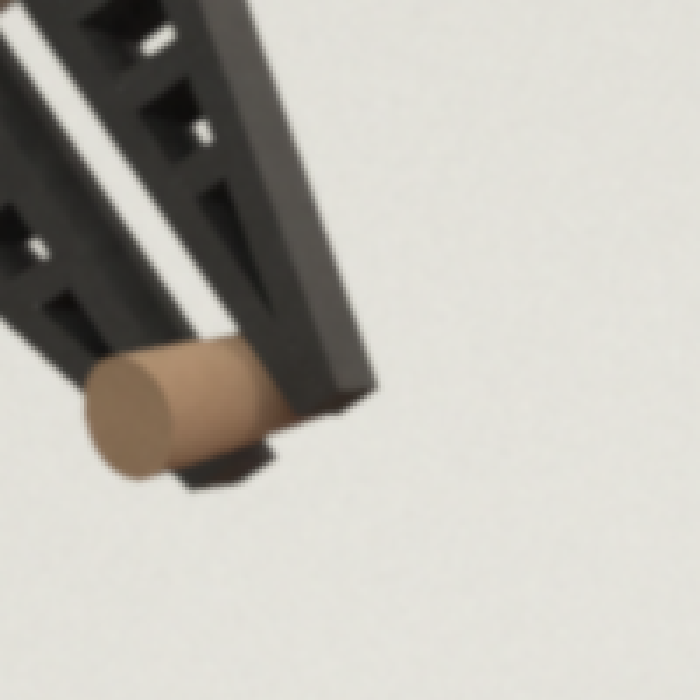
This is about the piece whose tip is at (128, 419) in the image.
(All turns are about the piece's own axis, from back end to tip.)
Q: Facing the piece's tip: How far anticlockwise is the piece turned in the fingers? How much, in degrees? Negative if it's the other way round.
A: -18.5
